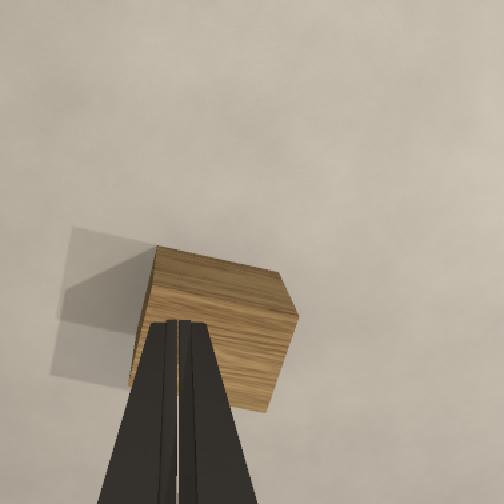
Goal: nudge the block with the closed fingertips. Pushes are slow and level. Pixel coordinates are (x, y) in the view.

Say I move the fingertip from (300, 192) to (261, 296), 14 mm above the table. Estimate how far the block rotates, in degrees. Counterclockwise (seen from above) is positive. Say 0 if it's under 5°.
-19
